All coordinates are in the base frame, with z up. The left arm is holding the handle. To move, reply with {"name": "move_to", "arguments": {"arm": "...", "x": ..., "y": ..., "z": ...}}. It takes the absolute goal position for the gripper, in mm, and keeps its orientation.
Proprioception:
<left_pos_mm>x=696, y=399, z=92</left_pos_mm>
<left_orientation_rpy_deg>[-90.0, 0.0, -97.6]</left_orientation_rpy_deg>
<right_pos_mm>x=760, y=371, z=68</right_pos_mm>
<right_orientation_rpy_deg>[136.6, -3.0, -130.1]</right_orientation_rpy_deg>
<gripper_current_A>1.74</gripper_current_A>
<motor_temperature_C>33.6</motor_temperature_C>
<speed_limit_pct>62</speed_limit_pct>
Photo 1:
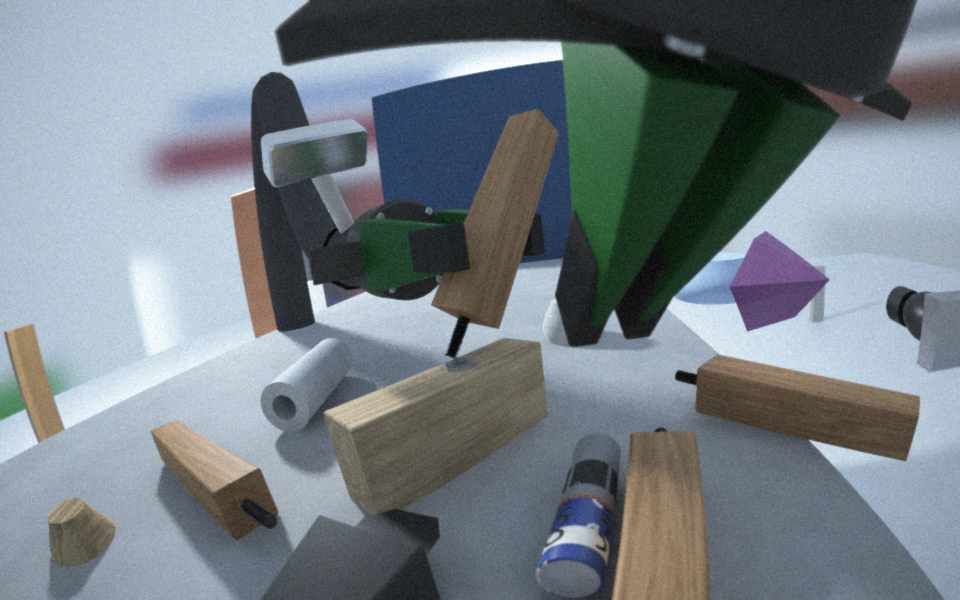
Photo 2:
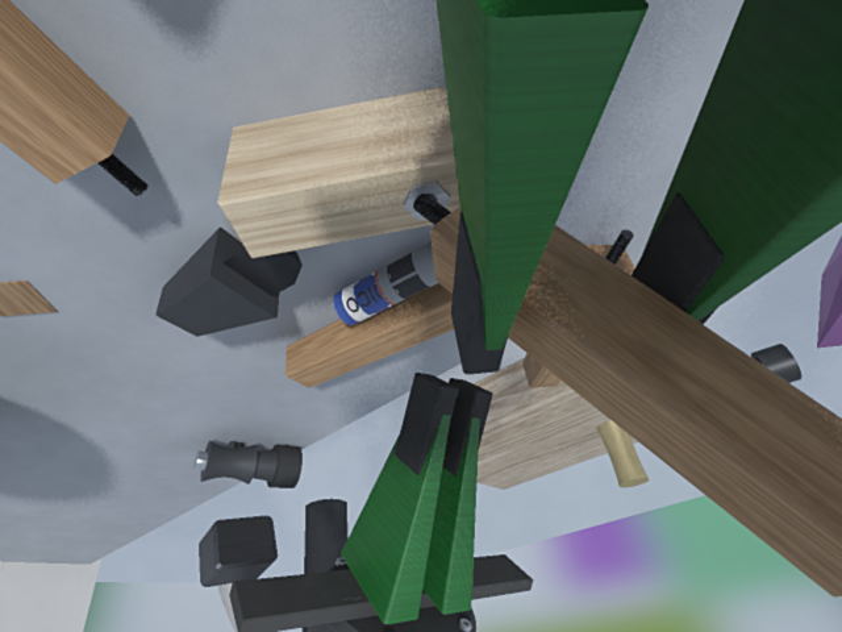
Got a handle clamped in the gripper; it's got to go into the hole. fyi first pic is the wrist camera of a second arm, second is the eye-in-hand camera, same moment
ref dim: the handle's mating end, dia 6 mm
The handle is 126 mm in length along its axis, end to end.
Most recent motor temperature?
33.6 C

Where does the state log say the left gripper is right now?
x=696, y=399, z=92
